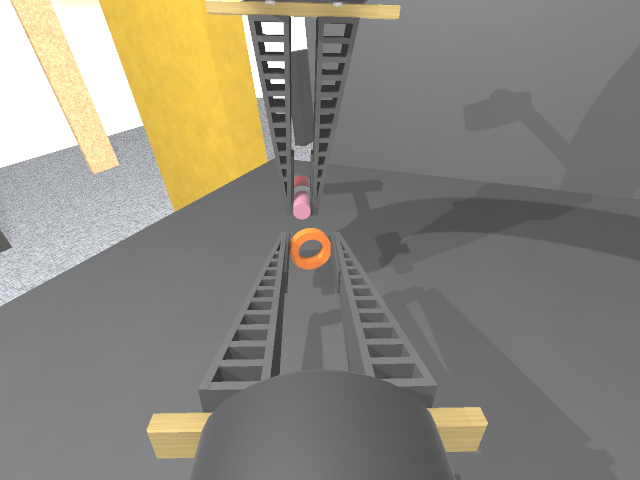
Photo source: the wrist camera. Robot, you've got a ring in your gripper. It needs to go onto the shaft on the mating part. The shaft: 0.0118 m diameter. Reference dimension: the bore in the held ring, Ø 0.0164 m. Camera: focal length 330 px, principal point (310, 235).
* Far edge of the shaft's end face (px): (302, 219)
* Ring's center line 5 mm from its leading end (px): (310, 250)
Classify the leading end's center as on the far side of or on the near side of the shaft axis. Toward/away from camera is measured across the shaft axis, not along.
Far side
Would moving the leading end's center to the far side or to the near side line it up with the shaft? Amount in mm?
16 mm to the near side
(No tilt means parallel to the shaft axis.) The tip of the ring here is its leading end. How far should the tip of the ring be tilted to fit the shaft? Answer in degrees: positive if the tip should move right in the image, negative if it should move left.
+11°
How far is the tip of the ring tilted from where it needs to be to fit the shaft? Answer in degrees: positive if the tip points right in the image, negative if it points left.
-11°
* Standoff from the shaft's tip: 19 mm
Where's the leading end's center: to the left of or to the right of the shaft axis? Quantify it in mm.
4 mm right
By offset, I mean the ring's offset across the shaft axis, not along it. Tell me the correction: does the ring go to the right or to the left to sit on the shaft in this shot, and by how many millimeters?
To the left, 4 millimeters
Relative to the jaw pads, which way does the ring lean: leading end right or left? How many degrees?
11 degrees left
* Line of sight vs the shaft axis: 24 degrees
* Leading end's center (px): (309, 246)
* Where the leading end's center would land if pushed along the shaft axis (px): (308, 232)
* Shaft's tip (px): (301, 211)
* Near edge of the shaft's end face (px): (301, 203)
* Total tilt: 11 degrees
